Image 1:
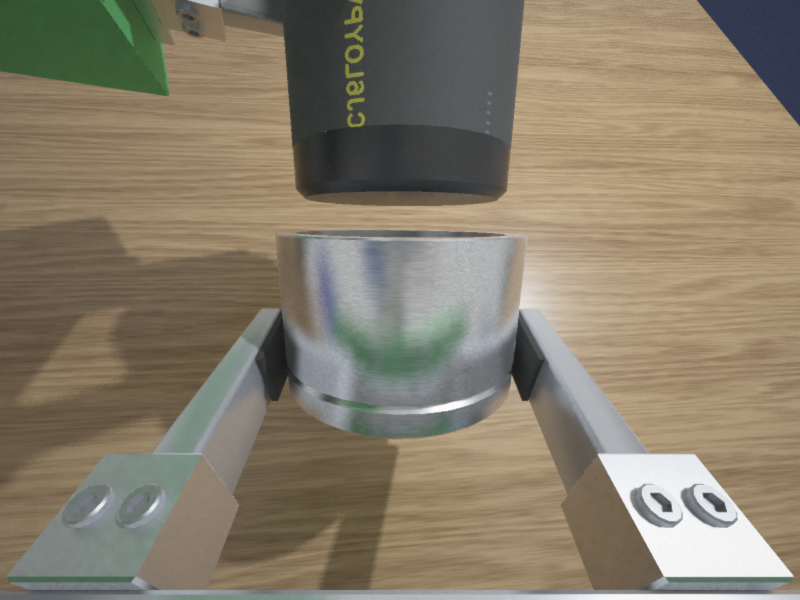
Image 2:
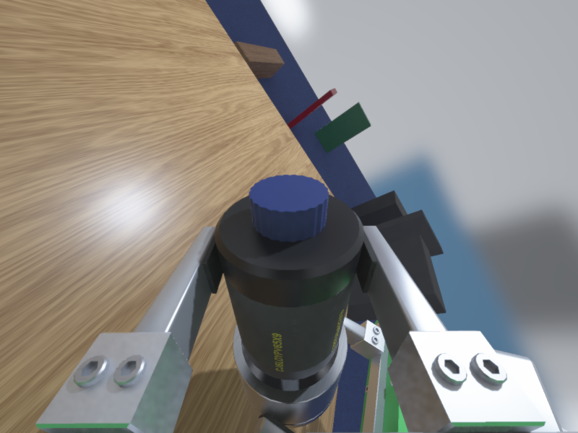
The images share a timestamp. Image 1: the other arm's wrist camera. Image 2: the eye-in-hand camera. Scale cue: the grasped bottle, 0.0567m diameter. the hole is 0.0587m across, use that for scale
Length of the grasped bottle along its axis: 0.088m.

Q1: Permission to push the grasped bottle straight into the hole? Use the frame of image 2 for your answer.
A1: Yes. It's lined up and straight, so push it straight in.
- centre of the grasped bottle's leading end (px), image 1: (401, 201)
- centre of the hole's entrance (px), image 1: (401, 232)
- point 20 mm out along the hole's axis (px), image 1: (401, 158)
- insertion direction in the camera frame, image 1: [-0.01, 0.97, 0.25]
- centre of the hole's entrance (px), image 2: (289, 331)
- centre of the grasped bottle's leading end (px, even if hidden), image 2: (290, 324)
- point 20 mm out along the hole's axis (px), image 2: (289, 313)
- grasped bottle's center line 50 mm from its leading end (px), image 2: (289, 264)
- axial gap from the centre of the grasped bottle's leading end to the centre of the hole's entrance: 8.8 mm
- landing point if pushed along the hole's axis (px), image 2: (290, 332)
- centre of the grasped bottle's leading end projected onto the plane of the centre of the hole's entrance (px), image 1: (400, 232)
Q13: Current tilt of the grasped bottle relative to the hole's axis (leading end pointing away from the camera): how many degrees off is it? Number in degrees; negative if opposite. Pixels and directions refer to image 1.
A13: 0
